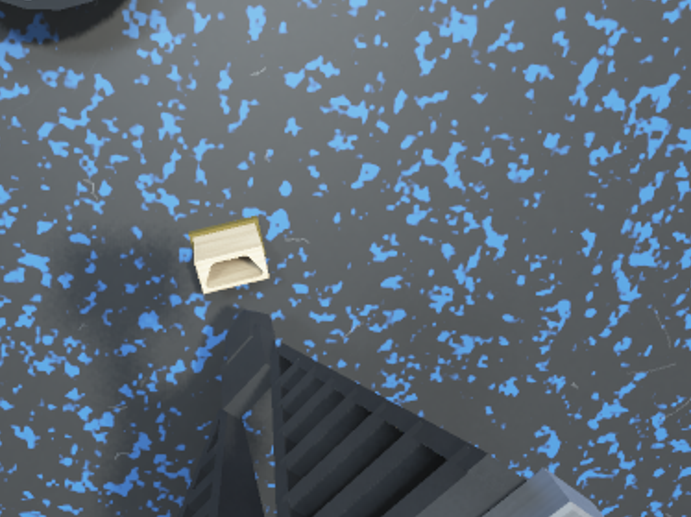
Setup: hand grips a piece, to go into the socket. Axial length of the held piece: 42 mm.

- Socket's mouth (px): (232, 270)
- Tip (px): (242, 316)
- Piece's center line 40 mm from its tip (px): (252, 388)
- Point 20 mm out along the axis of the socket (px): (237, 298)
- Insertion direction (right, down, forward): [-0.09, -0.45, 0.89]
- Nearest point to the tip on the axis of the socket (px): (236, 291)
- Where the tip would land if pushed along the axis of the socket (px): (238, 294)
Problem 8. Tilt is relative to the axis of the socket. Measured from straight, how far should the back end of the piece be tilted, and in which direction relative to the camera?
2°, away from the camera
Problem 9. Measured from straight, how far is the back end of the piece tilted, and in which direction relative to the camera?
2°, toward the camera
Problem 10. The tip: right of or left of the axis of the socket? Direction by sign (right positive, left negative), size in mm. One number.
0
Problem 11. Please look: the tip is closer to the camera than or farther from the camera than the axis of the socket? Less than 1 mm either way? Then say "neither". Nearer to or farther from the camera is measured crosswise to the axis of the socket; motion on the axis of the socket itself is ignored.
Farther
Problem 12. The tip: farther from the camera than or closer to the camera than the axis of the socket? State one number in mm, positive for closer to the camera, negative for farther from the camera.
-10
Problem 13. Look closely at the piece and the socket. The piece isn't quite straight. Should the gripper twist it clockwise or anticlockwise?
clockwise
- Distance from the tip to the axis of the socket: 10 mm
